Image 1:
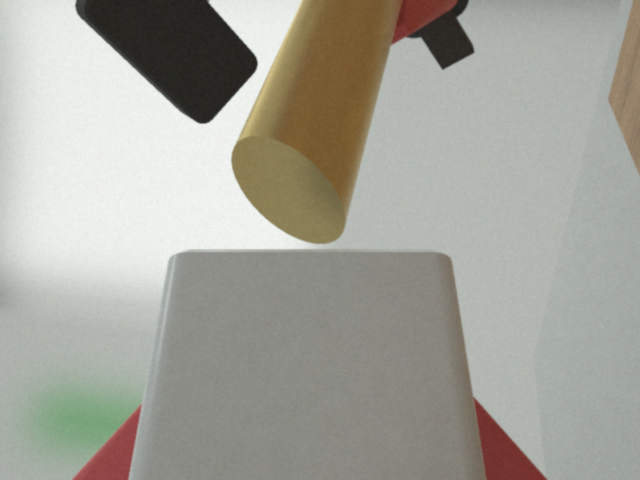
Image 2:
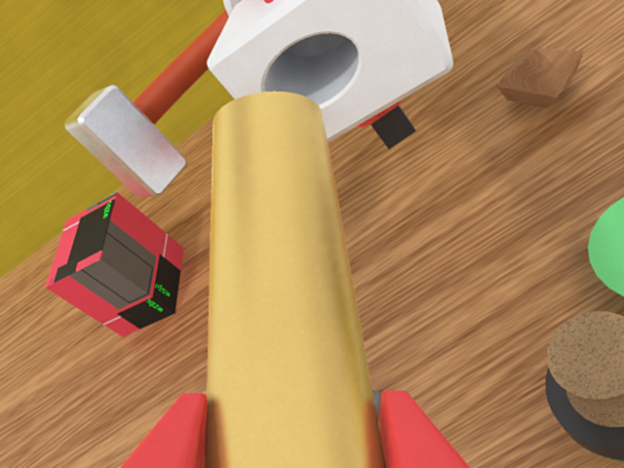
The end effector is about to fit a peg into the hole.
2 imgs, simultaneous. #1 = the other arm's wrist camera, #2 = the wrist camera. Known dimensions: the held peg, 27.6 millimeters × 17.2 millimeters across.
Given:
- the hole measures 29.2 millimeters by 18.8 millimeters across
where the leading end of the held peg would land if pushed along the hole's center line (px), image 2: (278, 82)
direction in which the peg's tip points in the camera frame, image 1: [-0.21, 0.73, -0.65]
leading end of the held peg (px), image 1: (289, 194)
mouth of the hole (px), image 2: (310, 75)
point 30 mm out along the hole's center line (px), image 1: (308, 191)
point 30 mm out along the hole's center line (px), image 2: (299, 130)
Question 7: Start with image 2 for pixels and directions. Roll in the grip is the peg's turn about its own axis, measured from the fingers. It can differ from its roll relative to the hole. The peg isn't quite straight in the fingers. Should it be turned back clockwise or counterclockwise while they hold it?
It should be turned back clockwise, 3 degrees.
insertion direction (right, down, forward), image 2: [0.08, -0.63, 0.77]
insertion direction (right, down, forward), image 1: [0.00, 0.79, -0.61]
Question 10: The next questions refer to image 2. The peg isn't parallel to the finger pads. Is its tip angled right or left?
left
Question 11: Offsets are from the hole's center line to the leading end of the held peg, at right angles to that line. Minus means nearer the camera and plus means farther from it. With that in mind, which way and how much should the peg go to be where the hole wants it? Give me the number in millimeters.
-4.6 mm
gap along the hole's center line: 21.6 mm
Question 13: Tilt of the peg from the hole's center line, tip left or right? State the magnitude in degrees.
12° left
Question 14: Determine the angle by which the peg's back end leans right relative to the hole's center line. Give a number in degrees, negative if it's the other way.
12
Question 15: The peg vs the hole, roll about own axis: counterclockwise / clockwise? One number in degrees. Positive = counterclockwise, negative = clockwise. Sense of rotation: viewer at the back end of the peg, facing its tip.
-33
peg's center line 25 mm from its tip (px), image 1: (318, 110)
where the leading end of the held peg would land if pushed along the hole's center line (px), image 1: (285, 295)
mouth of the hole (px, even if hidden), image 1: (306, 323)
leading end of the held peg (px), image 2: (268, 120)
